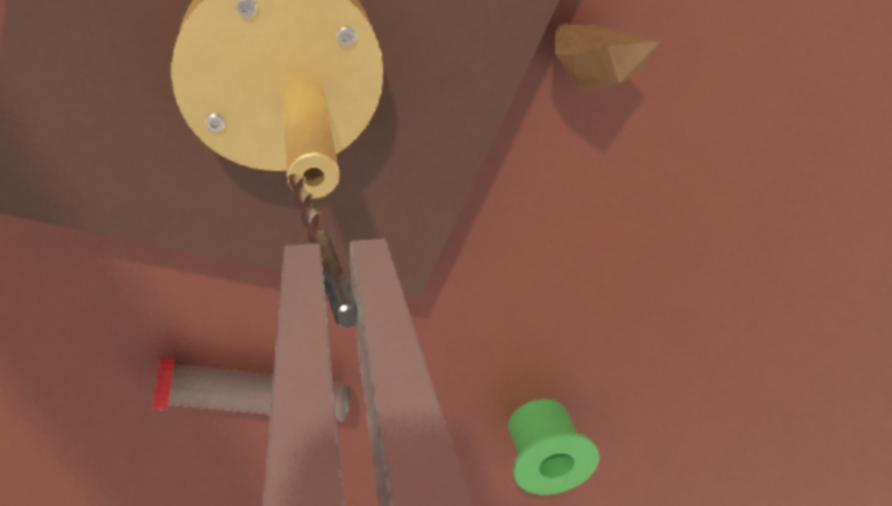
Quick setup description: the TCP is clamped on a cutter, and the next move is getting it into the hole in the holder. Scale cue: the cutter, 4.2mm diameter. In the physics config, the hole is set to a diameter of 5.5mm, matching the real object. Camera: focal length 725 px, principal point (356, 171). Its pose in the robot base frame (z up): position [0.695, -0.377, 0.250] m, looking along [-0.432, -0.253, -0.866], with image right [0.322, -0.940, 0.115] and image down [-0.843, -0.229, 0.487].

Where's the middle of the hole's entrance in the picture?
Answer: (313, 177)
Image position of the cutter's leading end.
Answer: (296, 177)
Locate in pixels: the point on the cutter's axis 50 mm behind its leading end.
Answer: (333, 279)
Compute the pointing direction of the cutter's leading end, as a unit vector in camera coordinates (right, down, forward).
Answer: [-0.21, -0.35, 0.91]
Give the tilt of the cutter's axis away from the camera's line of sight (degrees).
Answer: 22 degrees
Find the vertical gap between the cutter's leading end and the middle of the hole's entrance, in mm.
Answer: 6.3 mm
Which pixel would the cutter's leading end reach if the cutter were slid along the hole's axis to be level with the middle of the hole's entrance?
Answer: (295, 165)
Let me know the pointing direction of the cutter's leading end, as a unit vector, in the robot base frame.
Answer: [-0.17, 0.04, -0.99]
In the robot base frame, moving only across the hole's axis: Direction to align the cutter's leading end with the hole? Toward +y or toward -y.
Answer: -y
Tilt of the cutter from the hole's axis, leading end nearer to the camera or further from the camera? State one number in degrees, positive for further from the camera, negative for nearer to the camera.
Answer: 8
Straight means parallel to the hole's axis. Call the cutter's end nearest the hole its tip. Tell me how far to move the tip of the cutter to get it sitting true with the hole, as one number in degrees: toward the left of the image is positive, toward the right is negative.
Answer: -6°
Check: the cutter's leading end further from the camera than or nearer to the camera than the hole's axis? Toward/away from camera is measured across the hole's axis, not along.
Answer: Nearer
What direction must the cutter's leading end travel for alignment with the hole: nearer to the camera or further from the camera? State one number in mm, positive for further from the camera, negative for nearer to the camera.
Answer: 3.9
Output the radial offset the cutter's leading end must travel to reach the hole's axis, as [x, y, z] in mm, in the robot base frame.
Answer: [-2.1, -5.3, 0.0]
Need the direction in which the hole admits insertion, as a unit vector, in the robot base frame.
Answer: [0.00, 0.00, -1.00]
